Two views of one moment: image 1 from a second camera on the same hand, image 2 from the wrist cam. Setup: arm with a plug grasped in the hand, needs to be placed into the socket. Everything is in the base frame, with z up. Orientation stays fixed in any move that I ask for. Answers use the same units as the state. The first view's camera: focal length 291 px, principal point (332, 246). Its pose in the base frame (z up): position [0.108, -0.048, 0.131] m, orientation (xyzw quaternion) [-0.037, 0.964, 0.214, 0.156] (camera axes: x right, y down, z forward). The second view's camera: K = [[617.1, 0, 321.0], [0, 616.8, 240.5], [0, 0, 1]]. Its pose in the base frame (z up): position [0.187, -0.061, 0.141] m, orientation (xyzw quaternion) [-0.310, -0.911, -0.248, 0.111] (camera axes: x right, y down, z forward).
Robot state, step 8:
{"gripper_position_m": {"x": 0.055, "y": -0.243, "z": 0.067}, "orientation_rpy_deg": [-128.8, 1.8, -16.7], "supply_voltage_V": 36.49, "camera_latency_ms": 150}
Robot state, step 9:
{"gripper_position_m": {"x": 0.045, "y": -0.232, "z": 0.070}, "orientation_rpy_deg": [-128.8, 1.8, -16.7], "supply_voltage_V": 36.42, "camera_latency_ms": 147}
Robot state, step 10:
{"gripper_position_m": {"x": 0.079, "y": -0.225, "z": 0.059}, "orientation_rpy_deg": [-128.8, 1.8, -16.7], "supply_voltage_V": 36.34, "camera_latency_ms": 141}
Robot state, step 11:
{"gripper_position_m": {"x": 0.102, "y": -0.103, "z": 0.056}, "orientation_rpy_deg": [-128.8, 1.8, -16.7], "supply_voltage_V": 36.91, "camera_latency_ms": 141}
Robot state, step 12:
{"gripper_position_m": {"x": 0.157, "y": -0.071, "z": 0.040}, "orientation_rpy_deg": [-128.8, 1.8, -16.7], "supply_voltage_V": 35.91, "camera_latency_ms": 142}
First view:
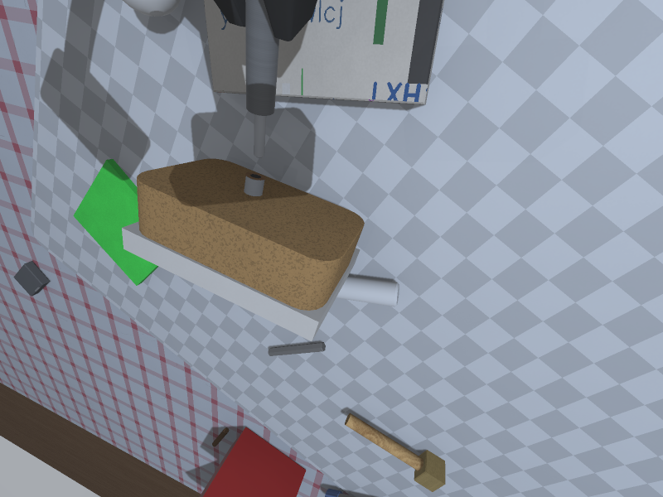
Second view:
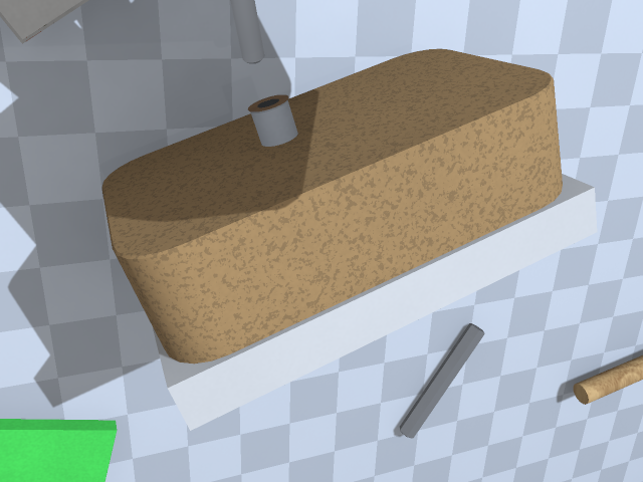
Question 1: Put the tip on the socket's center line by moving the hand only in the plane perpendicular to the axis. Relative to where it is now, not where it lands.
{"x": 0.000, "y": 0.000, "z": 0.000}

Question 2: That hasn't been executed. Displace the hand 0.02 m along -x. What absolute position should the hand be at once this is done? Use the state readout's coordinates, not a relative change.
{"x": 0.137, "y": -0.071, "z": 0.040}

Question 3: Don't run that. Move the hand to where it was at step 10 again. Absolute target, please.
{"x": 0.079, "y": -0.225, "z": 0.059}
